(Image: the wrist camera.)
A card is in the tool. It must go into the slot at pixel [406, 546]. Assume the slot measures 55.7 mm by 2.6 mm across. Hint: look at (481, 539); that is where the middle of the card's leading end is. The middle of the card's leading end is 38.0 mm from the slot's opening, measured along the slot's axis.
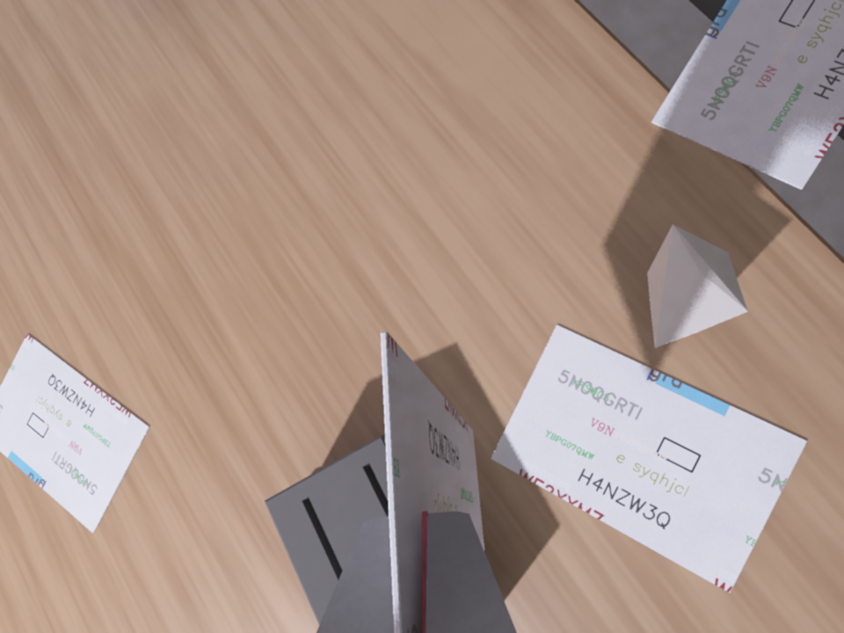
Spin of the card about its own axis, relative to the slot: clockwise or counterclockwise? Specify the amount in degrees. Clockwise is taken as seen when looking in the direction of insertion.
clockwise, 23°
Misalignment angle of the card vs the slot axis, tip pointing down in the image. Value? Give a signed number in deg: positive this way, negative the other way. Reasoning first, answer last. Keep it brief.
Tip at (481, 539)
50 mm back along its center line: (446, 542)
If it were straight, that would be at (472, 580)
The difference has a component of 36.5 px up in the image
At about 6.24 px/mm, that's 36.5 / 6.24 = 5.8 mm
Its rear end leans asin(5.8 / 50) = 7° that way, so its tip points down in the image
So: 7
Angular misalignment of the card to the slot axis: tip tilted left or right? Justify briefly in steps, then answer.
Tip at (481, 539)
50 mm back along its center line: (446, 542)
If it were straight, that would be at (472, 580)
The difference has a component of 25.4 px left
At about 5.87 px/mm, that's 25.4 / 5.87 = 4.3 mm
Its rear end leans asin(4.3 / 50) = 5° that way, so its tip points right
So: right
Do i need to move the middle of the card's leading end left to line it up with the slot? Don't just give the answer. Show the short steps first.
Tip at (481, 539), slot at (406, 546)
Gap along the axis ≈ 38.0 mm
Pushed straight in, it lands at (485, 522)
Its miss has a component of 79.8 px right
Scale that way ≈ 3.23 px/mm
Offset = 79.8 / 3.23 = 24.7 mm
So: yes
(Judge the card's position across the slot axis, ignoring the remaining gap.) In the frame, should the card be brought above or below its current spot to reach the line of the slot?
Below
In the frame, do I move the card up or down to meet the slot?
down
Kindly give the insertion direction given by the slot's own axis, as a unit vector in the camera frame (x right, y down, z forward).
[0.13, 0.22, 0.97]
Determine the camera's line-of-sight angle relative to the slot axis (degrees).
12°
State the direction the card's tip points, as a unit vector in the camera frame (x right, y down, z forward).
[0.21, 0.33, 0.92]
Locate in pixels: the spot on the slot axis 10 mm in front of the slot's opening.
(400, 551)
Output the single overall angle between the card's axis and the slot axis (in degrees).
8°
